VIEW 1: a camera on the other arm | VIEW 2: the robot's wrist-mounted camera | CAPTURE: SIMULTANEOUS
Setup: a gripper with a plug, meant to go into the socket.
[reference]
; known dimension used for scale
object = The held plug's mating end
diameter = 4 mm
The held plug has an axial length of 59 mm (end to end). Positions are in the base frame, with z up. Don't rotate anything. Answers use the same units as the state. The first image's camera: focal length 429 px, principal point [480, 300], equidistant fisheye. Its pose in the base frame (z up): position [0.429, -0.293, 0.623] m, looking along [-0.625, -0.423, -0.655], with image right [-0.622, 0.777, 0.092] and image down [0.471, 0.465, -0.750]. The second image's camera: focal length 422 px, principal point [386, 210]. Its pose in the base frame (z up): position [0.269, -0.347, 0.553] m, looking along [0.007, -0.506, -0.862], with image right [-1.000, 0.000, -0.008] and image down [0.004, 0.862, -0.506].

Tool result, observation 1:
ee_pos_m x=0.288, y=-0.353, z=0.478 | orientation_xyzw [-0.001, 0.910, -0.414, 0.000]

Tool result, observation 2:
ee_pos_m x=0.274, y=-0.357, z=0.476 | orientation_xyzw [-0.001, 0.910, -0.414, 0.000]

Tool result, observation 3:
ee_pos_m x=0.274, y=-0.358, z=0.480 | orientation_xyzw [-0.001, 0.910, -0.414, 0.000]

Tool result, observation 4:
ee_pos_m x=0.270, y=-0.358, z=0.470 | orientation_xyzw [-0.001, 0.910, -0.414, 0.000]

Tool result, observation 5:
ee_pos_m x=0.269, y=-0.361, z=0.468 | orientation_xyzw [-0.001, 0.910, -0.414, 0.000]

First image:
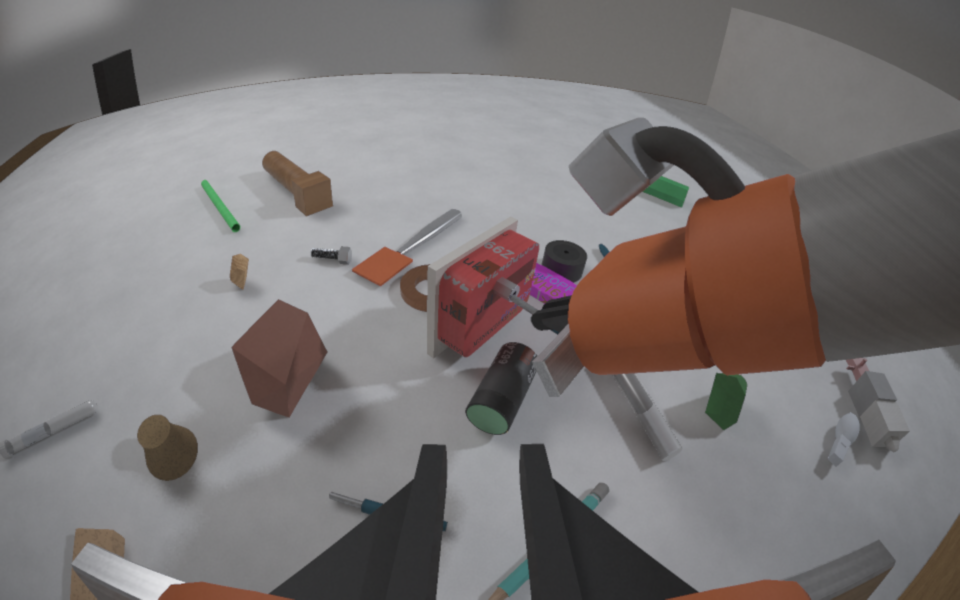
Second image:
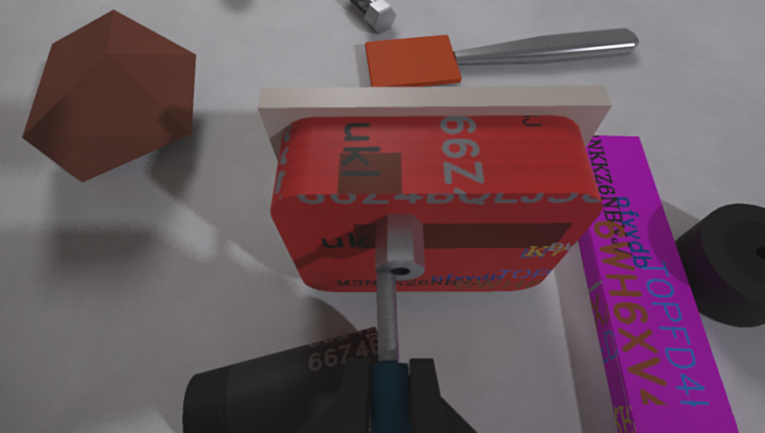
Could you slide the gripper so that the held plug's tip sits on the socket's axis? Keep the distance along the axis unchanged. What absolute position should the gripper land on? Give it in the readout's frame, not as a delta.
x=0.266, y=-0.361, z=0.468
